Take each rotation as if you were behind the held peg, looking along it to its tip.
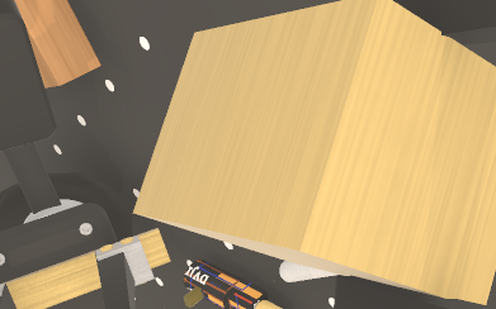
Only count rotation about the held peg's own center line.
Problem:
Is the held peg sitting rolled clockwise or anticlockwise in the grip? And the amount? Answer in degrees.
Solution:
15° clockwise

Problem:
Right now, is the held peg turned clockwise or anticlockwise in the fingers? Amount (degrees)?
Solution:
15° clockwise
